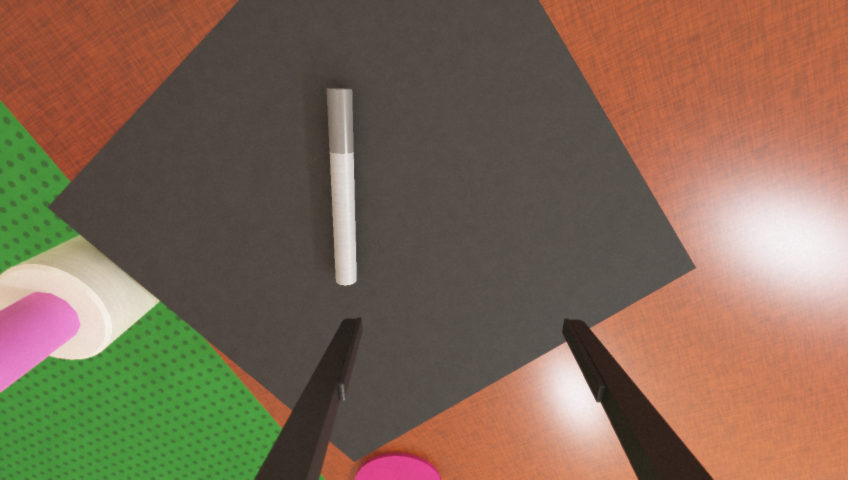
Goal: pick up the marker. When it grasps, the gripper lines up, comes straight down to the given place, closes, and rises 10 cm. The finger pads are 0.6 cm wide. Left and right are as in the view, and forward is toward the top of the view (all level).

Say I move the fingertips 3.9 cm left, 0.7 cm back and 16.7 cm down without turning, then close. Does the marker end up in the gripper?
No

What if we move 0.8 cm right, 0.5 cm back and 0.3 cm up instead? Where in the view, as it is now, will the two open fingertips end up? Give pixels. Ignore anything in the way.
(388, 343) and (589, 344)

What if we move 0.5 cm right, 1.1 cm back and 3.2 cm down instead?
(388, 299) and (547, 300)

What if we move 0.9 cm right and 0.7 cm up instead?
(389, 337) and (600, 338)

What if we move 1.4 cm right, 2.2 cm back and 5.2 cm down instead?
(413, 299) and (552, 299)

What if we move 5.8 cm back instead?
(371, 451) and (541, 453)

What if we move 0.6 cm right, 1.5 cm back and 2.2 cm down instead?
(388, 323) and (555, 324)

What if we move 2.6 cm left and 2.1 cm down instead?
(301, 290) and (474, 291)

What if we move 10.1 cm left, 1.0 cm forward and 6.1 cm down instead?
(161, 225) and (300, 225)
